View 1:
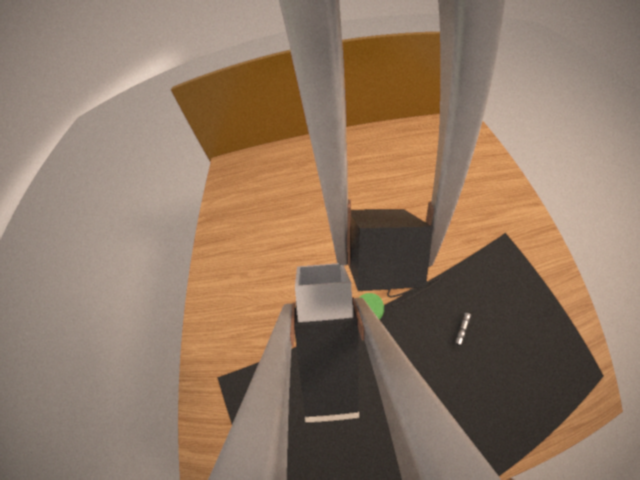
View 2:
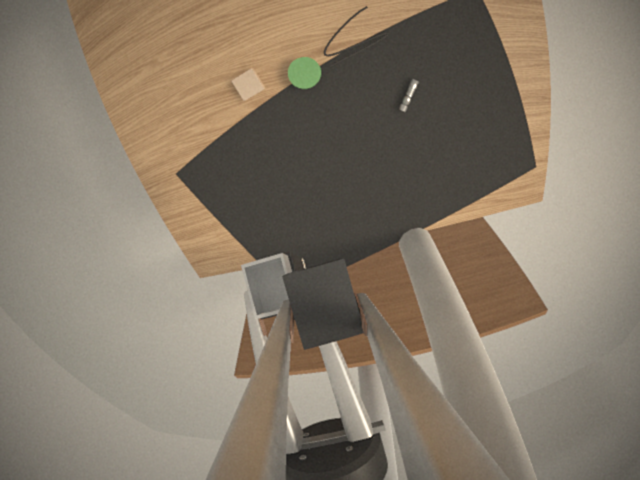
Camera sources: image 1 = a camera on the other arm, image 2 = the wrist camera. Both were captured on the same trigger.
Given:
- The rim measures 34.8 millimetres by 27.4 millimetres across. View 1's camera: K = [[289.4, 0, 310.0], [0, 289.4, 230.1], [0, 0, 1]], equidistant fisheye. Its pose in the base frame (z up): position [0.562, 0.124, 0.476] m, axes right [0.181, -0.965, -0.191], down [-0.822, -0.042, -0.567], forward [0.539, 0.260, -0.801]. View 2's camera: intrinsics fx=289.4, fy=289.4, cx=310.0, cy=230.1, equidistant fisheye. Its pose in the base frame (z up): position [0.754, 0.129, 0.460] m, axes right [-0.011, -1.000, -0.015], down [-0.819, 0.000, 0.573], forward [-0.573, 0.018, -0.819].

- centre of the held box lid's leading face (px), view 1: (382, 272)
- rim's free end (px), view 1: (321, 273)
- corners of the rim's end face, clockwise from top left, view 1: (297, 266), (342, 262), (351, 282), (294, 287)
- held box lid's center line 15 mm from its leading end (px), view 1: (384, 243)
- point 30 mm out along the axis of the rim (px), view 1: (317, 218)
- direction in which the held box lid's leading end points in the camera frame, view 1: [0.02, 0.97, 0.26]
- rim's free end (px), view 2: (268, 286)
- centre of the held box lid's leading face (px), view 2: (322, 297)
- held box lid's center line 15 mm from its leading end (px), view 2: (323, 301)
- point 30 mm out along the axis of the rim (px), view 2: (254, 287)
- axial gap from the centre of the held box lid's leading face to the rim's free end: 2.8 mm
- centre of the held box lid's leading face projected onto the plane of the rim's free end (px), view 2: (322, 297)
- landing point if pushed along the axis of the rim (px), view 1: (382, 277)
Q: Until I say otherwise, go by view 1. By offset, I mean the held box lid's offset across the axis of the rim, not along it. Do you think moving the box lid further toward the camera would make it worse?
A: Yes
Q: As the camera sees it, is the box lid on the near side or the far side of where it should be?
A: the near side
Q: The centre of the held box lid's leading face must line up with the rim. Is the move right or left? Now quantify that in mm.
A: 31.5 mm left
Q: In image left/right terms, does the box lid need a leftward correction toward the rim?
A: Yes
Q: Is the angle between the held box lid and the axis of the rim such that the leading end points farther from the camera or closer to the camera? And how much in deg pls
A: 5° farther
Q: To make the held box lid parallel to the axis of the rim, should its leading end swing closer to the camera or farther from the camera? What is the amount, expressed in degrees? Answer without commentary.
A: 5° closer
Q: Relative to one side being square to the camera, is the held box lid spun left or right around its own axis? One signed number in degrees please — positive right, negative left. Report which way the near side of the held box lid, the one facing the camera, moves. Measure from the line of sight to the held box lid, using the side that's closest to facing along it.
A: +16
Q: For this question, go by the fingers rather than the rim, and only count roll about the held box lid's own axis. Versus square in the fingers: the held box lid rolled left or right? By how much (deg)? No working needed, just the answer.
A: 11° right
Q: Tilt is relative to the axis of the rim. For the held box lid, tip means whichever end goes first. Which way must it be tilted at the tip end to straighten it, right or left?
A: right
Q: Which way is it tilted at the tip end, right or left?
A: left
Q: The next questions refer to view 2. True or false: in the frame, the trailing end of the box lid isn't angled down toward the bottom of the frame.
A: False
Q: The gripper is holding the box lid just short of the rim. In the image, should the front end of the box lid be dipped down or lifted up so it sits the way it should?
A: down
